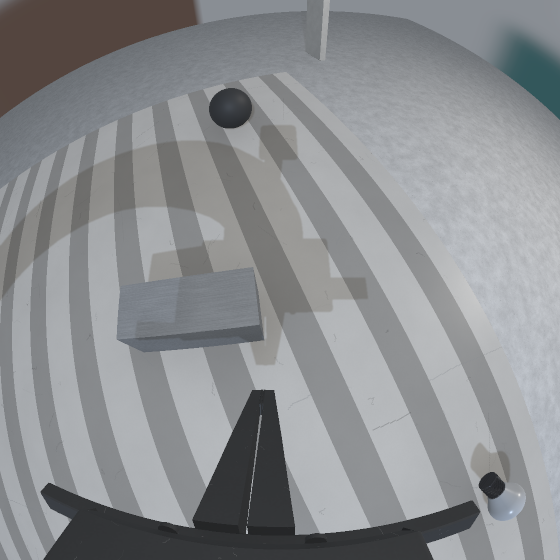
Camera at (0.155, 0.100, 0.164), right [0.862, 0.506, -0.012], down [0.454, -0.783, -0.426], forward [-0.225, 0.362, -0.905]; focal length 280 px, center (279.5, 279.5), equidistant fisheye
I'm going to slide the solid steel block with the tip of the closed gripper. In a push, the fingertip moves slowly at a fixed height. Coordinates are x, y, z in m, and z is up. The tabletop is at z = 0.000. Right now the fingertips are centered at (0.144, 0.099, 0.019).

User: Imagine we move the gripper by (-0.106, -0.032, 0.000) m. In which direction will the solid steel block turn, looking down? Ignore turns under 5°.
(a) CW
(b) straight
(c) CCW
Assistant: b

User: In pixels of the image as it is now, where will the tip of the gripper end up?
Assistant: (93, 336)

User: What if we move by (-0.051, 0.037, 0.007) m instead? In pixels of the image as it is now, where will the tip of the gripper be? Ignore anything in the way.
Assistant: (219, 285)

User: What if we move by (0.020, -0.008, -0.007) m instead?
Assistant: (289, 425)

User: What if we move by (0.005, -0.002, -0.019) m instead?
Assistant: (272, 402)
